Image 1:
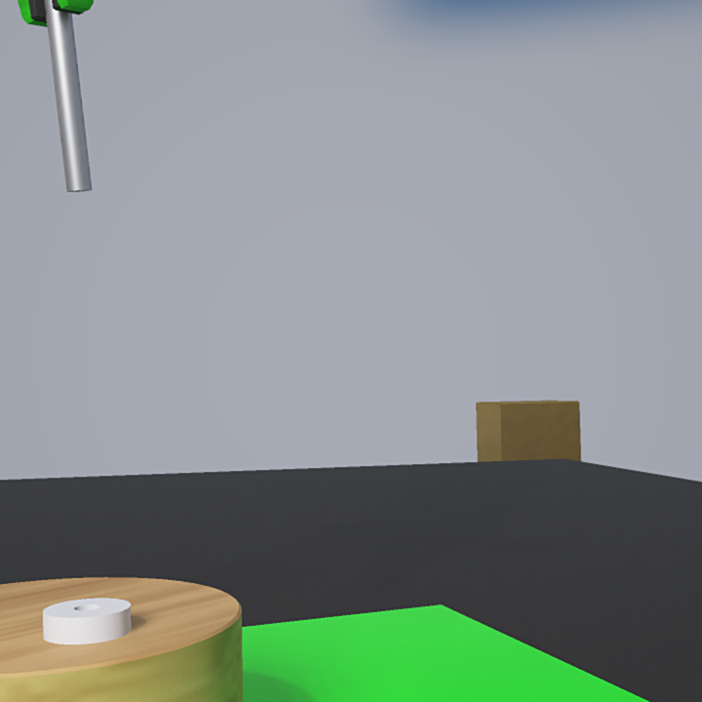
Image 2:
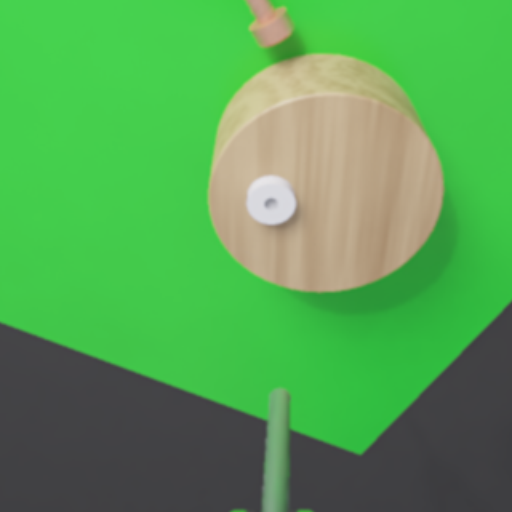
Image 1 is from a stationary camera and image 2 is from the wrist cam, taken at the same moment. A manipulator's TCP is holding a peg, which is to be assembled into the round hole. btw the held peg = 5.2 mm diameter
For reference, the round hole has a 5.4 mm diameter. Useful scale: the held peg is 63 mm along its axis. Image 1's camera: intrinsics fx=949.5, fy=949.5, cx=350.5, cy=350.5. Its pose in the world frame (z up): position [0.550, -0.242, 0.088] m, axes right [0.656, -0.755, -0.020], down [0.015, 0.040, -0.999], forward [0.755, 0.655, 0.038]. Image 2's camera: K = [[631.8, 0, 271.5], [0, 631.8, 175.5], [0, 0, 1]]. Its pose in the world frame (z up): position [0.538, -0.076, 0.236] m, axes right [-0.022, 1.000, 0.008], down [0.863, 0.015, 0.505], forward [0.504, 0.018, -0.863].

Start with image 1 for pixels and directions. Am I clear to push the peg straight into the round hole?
No. Swing the peg's back end 6° right and 8° to the far side, pivoting on its tip. Move the peg 0.8 mm right and 1.3 mm to the near side. Then slide it straight in.
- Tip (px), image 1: (79, 190)
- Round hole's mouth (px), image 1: (87, 607)
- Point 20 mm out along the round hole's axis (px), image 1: (86, 509)
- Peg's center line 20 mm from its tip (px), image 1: (68, 93)
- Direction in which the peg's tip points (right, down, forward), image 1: [0.08, 0.99, 0.12]
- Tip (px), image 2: (280, 396)
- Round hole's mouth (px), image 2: (271, 204)
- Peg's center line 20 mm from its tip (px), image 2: (277, 460)
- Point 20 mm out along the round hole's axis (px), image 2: (271, 236)
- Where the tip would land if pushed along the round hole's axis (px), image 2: (275, 204)
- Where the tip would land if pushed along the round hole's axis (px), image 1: (83, 606)
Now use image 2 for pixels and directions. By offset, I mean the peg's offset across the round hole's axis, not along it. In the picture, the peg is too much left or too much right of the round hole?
Too much right
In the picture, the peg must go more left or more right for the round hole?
More left
